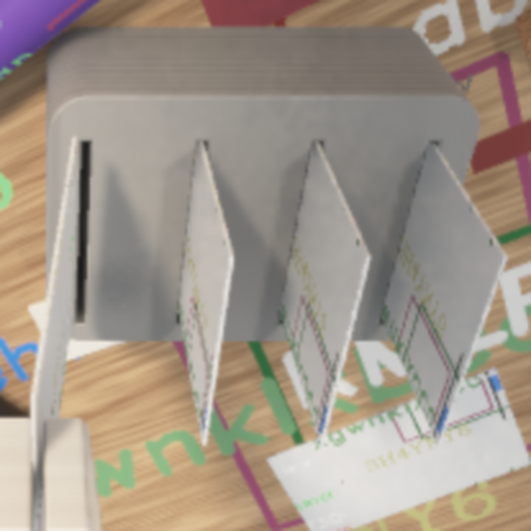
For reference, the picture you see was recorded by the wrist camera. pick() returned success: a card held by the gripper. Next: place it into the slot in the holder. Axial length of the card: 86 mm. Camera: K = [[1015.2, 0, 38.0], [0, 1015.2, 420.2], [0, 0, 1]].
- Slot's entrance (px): (83, 239)
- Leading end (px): (72, 235)
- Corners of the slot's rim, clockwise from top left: (81, 141), (91, 141), (85, 324), (75, 324)
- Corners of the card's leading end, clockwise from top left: (72, 142), (76, 142), (72, 315), (68, 315)
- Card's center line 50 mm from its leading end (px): (52, 370)
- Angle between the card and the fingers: 11°
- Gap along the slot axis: 15.5 mm
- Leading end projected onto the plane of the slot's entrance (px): (70, 203)
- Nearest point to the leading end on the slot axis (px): (85, 271)
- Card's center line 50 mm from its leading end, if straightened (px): (78, 359)

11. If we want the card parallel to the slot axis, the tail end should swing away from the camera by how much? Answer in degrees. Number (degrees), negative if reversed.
-4

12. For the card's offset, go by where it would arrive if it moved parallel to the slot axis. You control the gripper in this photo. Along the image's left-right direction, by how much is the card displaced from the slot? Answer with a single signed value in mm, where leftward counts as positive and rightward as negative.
+2.7 mm

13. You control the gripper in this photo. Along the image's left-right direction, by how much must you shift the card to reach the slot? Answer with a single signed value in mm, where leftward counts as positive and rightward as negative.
-2.7 mm

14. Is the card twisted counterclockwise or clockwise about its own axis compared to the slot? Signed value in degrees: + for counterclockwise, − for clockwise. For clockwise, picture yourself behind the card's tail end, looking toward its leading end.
0

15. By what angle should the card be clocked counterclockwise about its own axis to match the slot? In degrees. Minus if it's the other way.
0

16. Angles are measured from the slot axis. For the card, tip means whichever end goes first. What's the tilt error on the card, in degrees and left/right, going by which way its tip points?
6° right

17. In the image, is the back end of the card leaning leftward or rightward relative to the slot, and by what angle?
Leftward, 6°

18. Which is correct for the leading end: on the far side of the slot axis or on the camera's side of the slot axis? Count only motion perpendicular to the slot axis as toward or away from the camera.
Camera's side

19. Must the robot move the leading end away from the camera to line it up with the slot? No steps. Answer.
Yes
